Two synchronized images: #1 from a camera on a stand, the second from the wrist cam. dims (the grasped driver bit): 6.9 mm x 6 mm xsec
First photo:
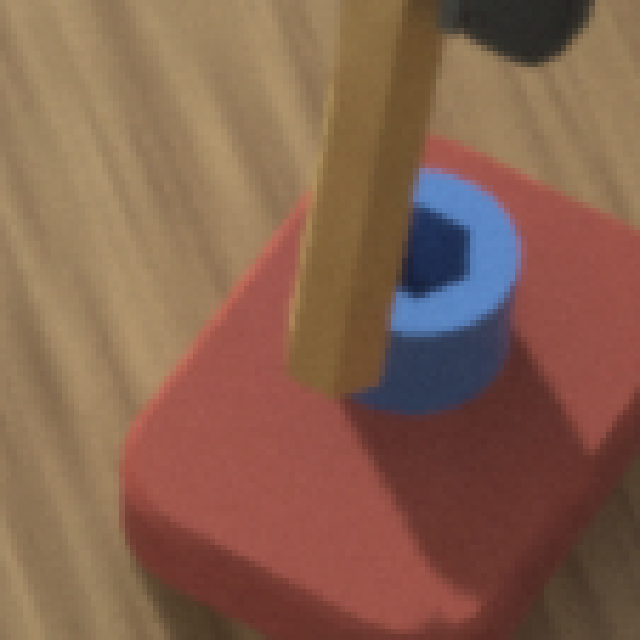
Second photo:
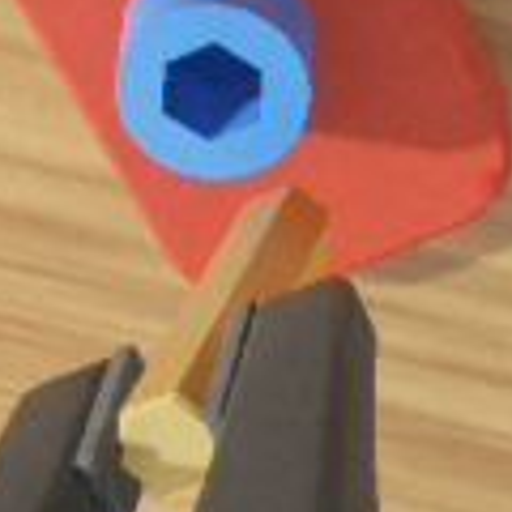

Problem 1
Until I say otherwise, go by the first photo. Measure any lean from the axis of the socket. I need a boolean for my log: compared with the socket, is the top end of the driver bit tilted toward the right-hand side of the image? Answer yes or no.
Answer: yes
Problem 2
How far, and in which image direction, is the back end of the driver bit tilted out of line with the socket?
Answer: 4° to the right
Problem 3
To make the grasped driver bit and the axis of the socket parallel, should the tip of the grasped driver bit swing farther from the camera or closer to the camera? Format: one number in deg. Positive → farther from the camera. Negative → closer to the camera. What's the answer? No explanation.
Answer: +13
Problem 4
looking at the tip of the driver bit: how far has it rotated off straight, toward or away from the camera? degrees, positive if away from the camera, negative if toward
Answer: -13°
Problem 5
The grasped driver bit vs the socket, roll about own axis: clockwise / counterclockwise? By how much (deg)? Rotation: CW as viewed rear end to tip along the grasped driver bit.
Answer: Clockwise, 1 deg
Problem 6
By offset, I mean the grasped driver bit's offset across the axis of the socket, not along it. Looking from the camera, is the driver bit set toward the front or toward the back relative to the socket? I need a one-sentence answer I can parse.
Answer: It is set toward the front.
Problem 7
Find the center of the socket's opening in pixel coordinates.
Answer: (417, 250)
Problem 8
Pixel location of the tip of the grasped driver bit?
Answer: (331, 367)
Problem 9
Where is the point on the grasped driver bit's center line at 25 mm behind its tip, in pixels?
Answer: (385, 68)
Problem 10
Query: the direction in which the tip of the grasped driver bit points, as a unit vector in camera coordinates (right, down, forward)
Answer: [-0.07, 0.72, 0.69]
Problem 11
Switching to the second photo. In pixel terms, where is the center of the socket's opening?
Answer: (212, 92)
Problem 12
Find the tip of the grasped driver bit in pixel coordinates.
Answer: (288, 228)
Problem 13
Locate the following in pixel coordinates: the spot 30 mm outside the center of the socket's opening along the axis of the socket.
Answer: (190, 311)
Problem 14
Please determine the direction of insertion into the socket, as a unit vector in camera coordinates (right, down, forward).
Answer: [-0.09, -0.53, 0.84]
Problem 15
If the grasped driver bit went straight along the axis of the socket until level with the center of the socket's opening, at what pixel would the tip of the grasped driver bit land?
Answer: (288, 222)
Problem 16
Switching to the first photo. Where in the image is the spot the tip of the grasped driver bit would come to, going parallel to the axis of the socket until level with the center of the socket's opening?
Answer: (331, 374)
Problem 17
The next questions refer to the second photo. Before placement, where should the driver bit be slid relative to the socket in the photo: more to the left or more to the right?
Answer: It should be slid more to the left.
